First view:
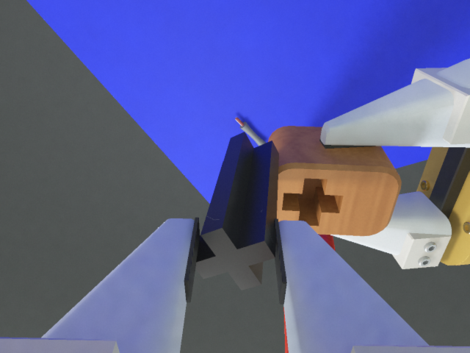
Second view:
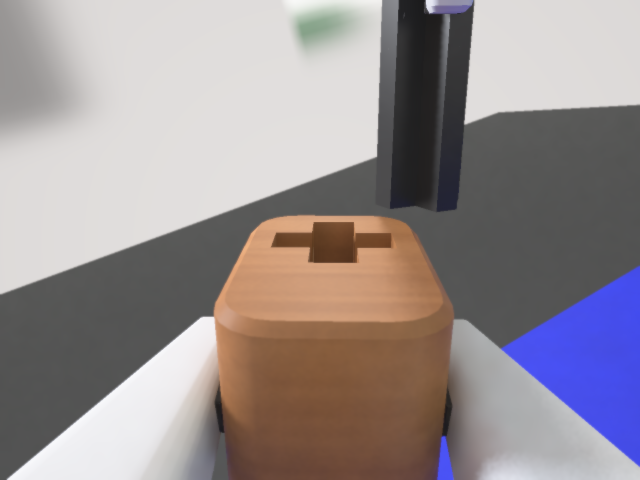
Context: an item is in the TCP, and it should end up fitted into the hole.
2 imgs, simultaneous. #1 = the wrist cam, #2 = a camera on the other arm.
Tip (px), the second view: (417, 202)
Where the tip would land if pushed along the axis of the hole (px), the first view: (250, 156)
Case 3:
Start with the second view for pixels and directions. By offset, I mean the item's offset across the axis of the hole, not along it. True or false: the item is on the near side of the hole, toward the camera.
False
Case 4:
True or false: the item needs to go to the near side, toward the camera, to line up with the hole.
True
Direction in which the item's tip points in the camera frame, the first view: [0.12, -0.53, 0.84]
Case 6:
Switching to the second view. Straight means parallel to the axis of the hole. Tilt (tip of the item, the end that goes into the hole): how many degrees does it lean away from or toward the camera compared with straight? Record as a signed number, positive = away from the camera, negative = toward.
-3°
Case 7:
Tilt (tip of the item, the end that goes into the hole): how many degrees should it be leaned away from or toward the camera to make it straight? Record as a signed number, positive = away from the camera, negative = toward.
3°
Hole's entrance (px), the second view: (333, 239)
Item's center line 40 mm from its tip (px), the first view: (235, 241)
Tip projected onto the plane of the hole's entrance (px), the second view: (417, 205)
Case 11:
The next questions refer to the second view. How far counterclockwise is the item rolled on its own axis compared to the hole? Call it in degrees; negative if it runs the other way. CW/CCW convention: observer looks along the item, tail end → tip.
29
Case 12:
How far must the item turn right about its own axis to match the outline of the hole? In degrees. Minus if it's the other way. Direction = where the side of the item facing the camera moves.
-29
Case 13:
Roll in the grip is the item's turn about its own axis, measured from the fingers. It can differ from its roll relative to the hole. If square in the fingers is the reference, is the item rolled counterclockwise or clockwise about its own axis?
Counterclockwise
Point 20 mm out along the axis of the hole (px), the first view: (319, 242)
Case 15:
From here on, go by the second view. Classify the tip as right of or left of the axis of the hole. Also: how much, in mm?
Right, 15.5 mm
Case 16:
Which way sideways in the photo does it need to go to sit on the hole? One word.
left
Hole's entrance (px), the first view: (311, 203)
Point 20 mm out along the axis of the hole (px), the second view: (334, 119)
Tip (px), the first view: (250, 157)
